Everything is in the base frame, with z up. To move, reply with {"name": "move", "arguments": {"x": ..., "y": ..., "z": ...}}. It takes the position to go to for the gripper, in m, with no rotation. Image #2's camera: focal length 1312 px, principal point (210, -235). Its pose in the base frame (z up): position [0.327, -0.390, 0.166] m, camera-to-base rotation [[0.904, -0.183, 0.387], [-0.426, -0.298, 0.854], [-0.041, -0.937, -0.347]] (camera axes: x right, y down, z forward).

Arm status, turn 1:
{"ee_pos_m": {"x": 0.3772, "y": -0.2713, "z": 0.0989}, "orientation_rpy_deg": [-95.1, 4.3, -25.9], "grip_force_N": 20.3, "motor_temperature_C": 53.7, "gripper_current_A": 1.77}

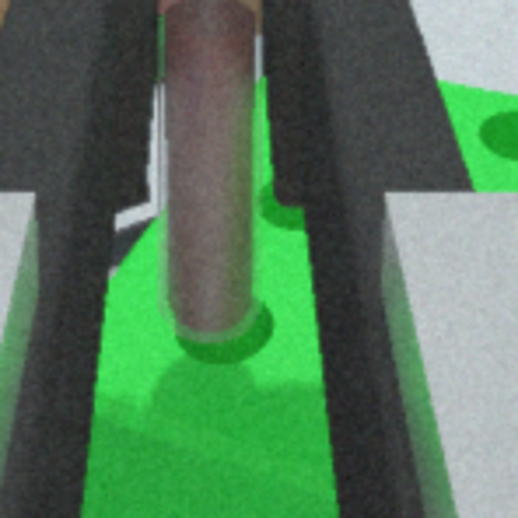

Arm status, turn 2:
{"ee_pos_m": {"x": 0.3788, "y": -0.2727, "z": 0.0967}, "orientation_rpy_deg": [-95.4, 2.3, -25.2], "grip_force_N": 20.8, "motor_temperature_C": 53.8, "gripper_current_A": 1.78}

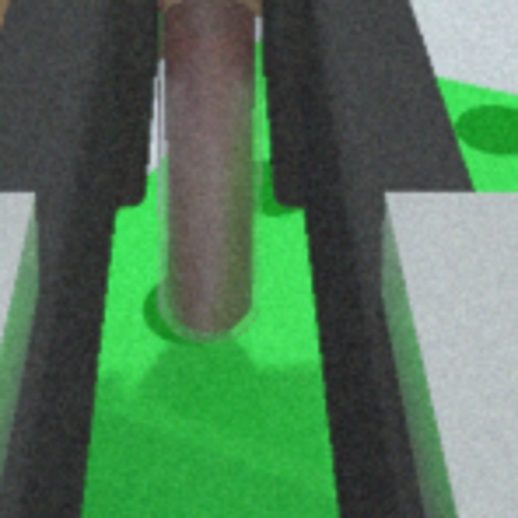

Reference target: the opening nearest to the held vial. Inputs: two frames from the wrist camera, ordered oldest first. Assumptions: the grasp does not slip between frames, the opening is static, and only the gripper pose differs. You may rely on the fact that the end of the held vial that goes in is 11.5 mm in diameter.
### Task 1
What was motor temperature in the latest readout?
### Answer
53.8 C
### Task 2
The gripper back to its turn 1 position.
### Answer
{"name": "move", "arguments": {"x": 0.3772, "y": -0.2713, "z": 0.0989}}
